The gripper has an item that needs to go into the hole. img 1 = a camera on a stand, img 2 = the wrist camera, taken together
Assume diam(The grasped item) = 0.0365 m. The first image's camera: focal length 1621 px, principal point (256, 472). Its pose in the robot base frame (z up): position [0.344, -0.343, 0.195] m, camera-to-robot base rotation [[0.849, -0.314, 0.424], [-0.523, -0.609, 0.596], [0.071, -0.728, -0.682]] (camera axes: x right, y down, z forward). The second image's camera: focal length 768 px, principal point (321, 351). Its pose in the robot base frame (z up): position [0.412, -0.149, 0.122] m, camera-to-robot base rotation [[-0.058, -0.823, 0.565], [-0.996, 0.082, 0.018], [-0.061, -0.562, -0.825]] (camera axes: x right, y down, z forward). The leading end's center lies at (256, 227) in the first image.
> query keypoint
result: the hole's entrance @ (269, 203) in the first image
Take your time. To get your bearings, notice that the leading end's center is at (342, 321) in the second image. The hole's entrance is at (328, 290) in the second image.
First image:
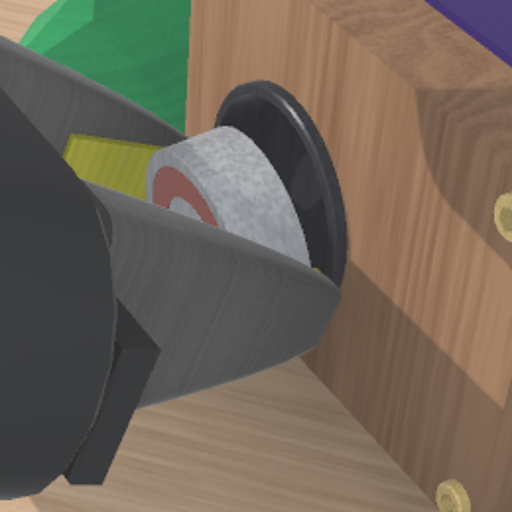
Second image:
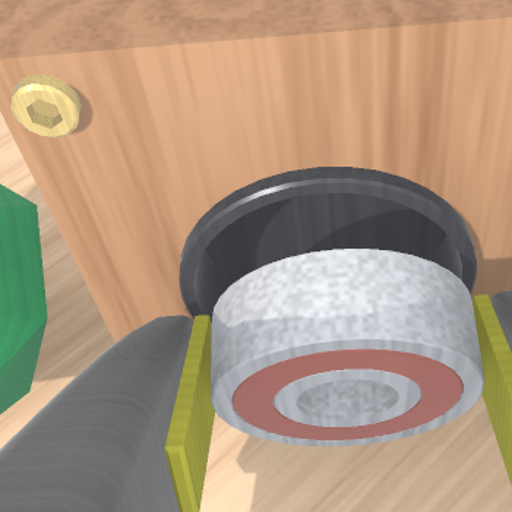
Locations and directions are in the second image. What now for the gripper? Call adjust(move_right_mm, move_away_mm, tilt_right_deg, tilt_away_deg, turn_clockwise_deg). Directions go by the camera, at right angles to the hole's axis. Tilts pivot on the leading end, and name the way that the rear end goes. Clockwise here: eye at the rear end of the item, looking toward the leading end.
adjust(-1.6, -3.1, 0, -8, 0)
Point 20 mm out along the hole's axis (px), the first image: (167, 231)
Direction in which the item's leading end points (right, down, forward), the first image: [0.86, -0.40, 0.32]
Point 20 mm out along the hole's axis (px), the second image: (336, 415)
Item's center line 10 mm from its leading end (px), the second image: (346, 386)
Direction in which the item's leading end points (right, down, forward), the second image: [-0.05, -0.89, 0.45]
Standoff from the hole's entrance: 3.2 mm
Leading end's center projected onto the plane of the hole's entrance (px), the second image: (340, 303)
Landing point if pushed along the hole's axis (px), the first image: (272, 223)
